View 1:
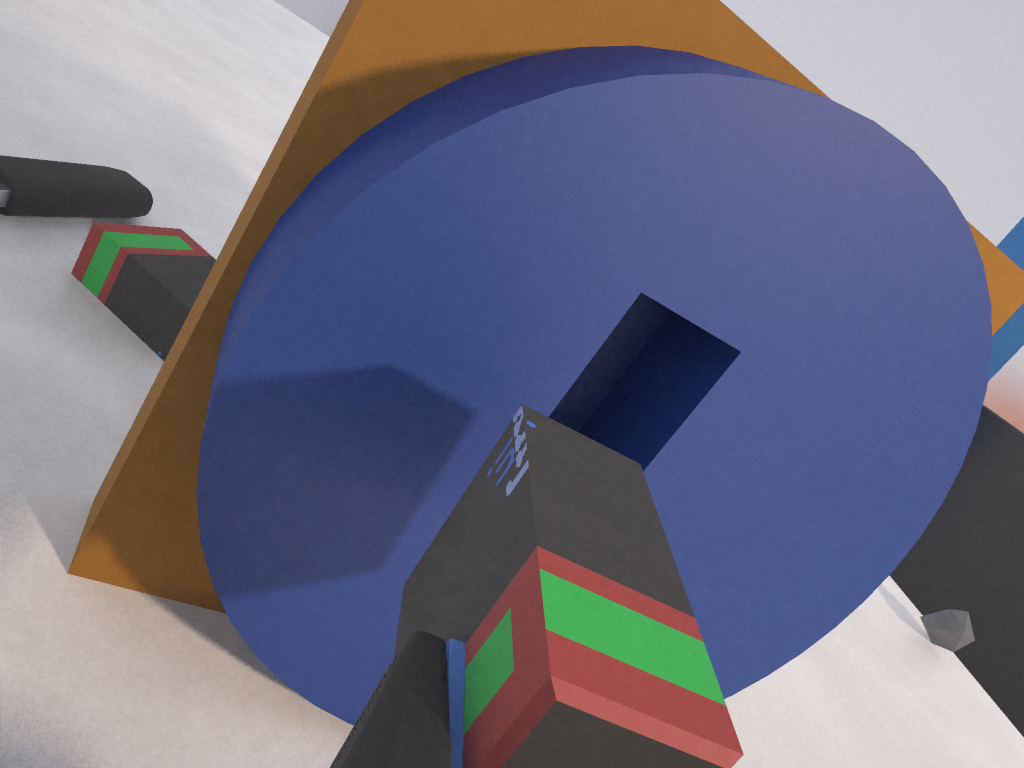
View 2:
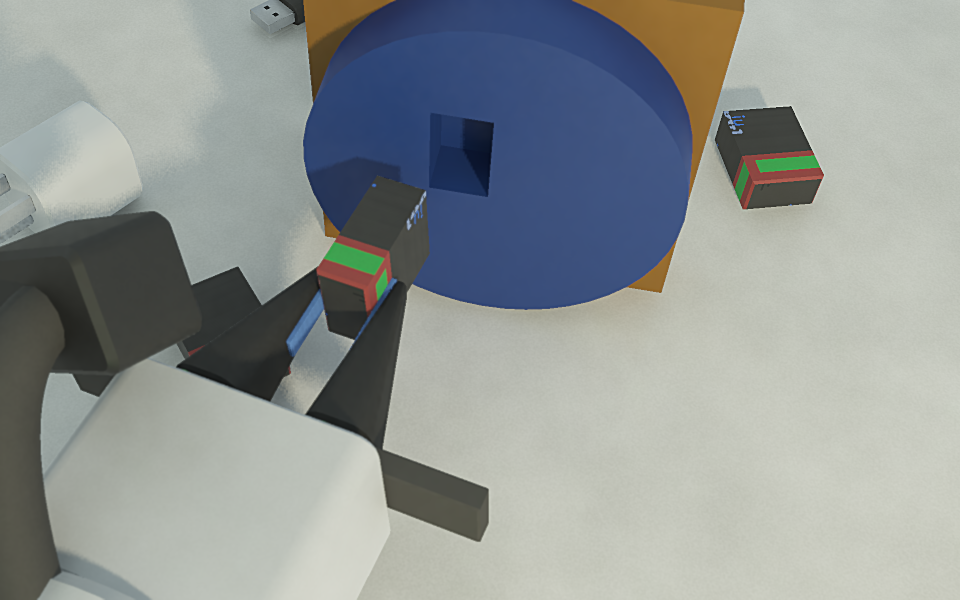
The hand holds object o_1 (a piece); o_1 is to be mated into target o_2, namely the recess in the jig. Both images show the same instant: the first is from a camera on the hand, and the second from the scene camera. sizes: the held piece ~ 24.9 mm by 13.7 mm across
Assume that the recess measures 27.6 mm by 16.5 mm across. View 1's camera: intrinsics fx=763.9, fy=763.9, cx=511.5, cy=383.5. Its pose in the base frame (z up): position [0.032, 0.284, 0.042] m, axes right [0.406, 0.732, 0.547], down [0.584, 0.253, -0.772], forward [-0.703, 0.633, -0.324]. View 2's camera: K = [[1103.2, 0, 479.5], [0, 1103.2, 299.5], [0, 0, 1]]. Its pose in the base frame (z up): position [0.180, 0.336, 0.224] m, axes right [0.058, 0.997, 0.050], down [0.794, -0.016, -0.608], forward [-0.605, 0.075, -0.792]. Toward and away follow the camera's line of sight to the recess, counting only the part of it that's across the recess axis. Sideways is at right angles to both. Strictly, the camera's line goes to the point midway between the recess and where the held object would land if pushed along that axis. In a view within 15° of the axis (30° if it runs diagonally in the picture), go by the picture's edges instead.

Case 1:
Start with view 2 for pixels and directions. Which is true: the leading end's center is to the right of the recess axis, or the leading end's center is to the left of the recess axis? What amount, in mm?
left, 9.8 mm
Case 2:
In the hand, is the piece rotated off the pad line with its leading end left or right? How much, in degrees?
0 degrees
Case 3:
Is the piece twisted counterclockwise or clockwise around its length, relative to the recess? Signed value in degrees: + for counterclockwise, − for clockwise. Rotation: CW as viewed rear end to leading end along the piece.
+3
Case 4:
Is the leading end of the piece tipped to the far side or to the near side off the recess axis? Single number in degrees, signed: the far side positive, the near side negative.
-3
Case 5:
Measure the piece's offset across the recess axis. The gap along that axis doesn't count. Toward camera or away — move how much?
13.0 mm toward the camera.
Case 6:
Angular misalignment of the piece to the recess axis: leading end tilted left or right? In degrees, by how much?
right, 12 degrees
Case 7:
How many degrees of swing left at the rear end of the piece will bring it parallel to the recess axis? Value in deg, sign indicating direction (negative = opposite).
-12
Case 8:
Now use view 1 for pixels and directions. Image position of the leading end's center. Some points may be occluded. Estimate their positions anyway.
(517, 521)
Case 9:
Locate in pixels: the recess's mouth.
(622, 414)
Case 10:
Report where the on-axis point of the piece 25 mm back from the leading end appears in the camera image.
(531, 719)
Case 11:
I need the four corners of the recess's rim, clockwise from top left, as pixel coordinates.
(641, 292), (741, 351), (606, 516), (504, 475)
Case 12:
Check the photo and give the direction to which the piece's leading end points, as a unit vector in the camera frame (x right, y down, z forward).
[-0.04, -0.43, 0.90]
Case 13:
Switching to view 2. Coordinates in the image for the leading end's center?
(405, 213)
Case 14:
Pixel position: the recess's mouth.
(460, 156)
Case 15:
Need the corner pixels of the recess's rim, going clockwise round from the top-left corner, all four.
(430, 112), (494, 122), (488, 197), (428, 187)
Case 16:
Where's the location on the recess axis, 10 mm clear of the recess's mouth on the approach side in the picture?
(453, 183)
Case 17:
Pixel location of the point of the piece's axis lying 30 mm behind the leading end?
(354, 296)
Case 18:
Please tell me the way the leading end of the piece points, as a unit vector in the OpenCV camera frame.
[0.38, -0.73, 0.56]
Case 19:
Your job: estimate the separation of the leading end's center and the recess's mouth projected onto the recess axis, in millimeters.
13.0 mm
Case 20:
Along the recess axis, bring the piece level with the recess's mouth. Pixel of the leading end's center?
(415, 178)
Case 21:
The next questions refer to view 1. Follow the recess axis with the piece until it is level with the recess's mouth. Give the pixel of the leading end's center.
(492, 449)
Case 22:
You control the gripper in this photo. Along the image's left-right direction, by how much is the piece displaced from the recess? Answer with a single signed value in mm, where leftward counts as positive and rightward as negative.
+15.8 mm
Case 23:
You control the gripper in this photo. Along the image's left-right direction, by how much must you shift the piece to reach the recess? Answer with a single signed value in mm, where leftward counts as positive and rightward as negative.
-15.8 mm
